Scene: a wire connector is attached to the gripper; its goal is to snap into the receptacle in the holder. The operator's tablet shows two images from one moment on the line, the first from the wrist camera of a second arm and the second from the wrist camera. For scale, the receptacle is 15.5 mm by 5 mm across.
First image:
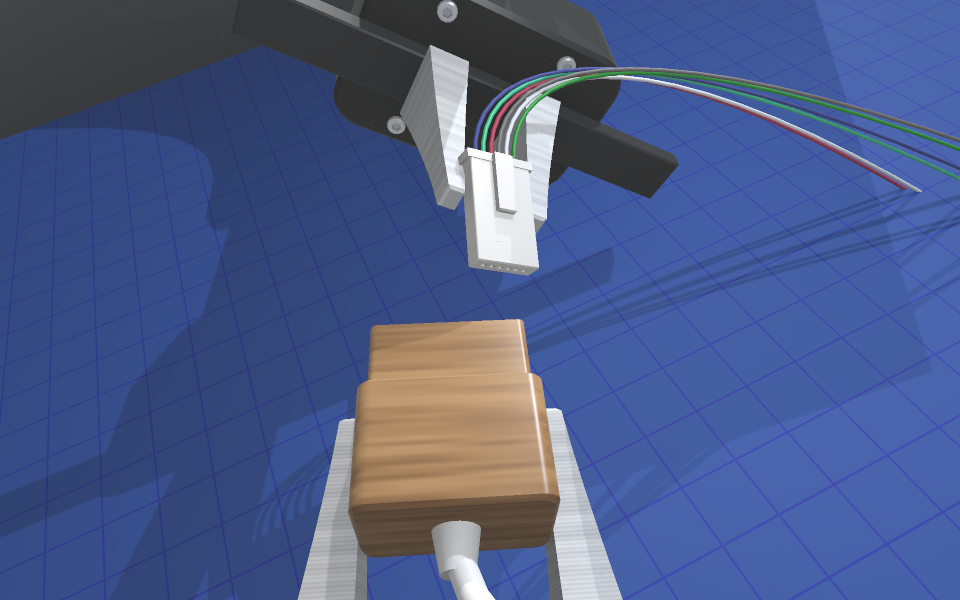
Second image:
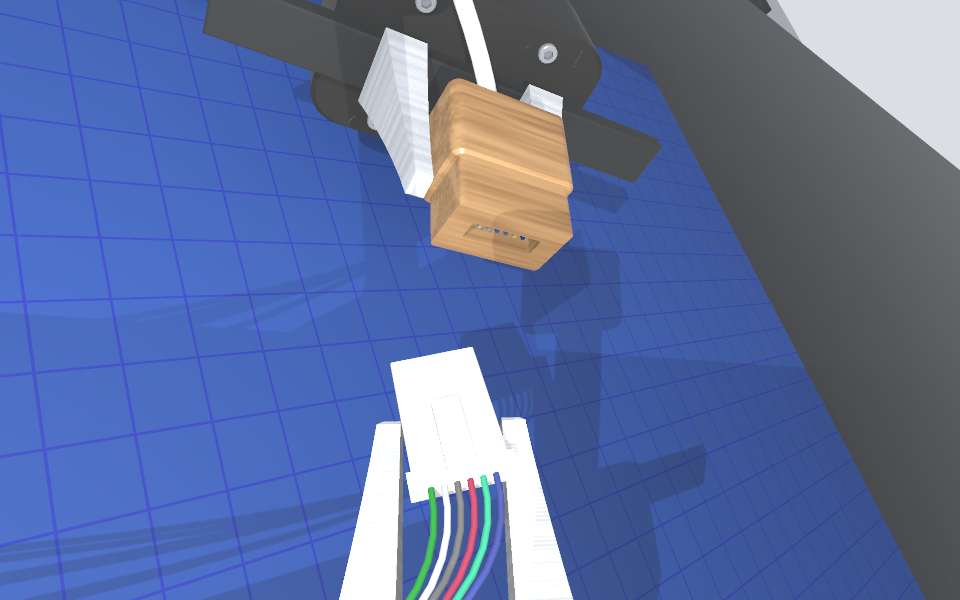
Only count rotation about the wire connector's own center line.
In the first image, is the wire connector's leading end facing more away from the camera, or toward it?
toward
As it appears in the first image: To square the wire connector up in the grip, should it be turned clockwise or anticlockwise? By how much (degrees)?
3.0° anticlockwise
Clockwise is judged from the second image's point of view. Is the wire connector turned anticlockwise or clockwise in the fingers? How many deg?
3.0° anticlockwise
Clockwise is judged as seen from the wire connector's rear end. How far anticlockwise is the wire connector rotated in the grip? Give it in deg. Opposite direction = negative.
+3.0
